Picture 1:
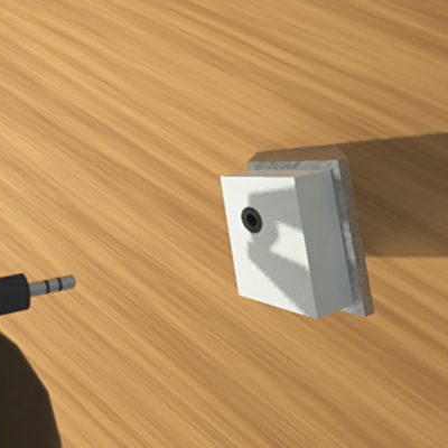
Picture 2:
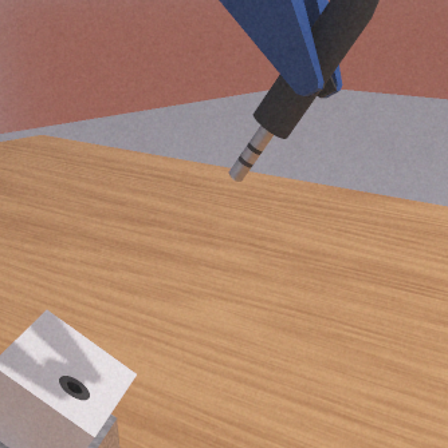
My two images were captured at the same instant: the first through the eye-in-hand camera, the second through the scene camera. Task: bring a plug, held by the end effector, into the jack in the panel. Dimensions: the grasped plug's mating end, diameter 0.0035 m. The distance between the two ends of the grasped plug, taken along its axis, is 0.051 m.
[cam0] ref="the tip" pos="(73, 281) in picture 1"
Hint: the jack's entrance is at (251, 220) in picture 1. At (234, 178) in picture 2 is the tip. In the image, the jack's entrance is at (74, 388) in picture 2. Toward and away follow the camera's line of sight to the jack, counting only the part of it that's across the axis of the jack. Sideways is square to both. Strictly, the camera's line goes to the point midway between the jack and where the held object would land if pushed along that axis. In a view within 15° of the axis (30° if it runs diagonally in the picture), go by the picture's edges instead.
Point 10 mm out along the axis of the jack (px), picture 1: (227, 226)
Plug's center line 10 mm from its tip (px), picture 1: (38, 288)
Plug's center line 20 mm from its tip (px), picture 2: (286, 102)
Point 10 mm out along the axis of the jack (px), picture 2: (96, 357)
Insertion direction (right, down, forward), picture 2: [-0.58, 0.71, 0.41]
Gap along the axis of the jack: 62 mm
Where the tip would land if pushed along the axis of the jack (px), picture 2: (84, 384)
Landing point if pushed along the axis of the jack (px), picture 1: (250, 233)

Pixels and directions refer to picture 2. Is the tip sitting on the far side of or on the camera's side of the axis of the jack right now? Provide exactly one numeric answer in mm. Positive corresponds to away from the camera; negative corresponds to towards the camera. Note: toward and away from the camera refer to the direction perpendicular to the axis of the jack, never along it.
4

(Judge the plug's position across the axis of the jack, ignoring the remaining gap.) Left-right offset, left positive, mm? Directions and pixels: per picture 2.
-2 mm

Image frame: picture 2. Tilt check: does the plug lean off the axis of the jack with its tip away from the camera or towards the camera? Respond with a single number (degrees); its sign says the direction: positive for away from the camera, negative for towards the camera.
4

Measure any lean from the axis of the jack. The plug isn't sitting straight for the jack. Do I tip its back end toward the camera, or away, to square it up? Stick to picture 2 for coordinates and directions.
Away
